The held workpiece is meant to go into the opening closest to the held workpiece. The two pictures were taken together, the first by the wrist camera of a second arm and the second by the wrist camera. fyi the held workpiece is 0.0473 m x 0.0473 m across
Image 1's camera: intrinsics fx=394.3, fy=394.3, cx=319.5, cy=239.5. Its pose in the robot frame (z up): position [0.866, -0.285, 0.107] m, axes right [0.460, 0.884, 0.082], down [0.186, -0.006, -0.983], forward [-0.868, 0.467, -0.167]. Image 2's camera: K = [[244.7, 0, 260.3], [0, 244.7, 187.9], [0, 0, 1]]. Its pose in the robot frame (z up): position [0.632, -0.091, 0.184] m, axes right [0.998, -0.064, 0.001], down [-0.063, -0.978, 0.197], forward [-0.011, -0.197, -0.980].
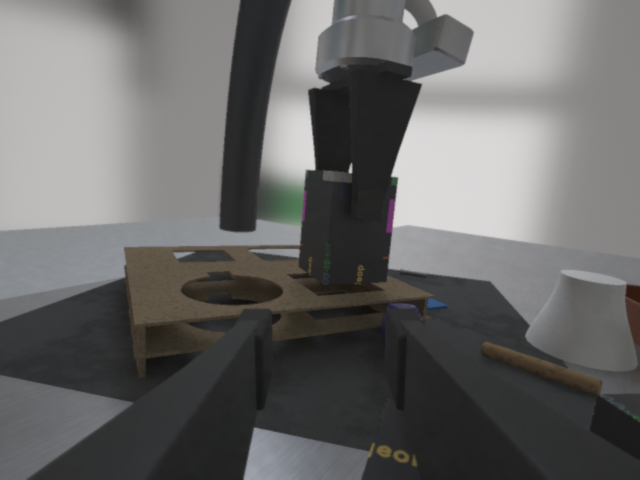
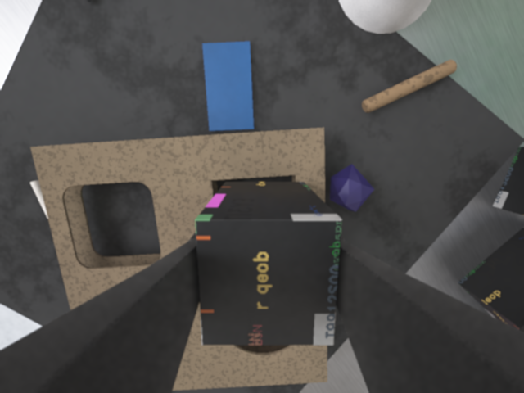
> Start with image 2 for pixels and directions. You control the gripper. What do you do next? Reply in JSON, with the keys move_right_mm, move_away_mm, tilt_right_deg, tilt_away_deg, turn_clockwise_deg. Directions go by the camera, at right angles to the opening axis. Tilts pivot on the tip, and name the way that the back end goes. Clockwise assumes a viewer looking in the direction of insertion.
{"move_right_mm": -5.4, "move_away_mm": 1.9, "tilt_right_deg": 0, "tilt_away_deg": 0, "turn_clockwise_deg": -4}
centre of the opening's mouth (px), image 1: [334, 281]
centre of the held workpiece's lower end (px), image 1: [340, 274]
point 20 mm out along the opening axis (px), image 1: [336, 255]
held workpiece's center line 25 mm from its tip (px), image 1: [343, 240]
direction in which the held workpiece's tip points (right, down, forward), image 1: [-0.08, 0.98, 0.17]
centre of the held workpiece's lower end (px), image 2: [264, 218]
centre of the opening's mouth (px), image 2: [256, 217]
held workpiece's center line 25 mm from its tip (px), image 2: [265, 233]
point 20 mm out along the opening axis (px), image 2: [255, 228]
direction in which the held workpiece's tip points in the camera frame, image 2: [0.00, -0.20, 0.98]
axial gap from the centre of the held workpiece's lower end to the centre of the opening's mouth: 7.1 mm
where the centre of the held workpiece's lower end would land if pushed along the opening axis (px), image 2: [264, 215]
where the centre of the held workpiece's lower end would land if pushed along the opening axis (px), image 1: [339, 283]
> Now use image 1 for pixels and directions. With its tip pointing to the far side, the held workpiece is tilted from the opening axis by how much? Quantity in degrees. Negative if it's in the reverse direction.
0
